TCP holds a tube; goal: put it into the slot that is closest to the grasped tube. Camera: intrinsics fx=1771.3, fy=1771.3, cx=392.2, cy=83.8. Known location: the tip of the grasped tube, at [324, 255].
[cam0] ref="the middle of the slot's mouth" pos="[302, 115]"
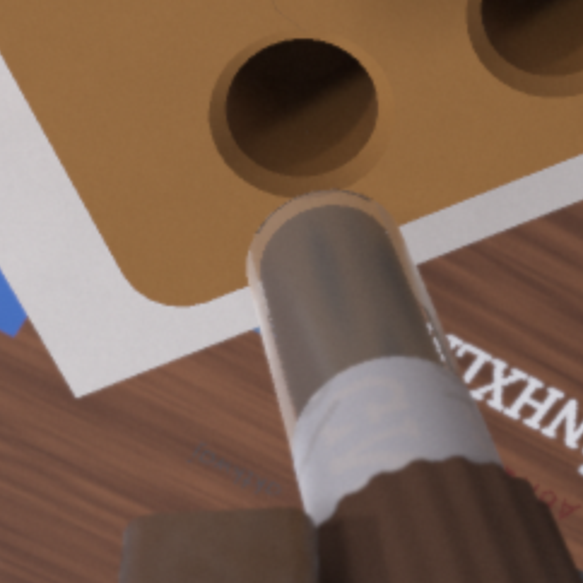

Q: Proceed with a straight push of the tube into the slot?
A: No. Swing the tube's back end 8° left, pivoting on its tip. Move the tube 1.2 mm left and 4.4 mm toward the camera. Then push it straight in.
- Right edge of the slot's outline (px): [379, 111]
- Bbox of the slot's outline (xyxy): [225, 44, 379, 184]
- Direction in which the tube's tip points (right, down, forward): [-0.20, -0.40, 0.90]
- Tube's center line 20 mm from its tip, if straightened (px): [333, 389]
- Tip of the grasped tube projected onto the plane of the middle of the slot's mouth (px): [317, 157]
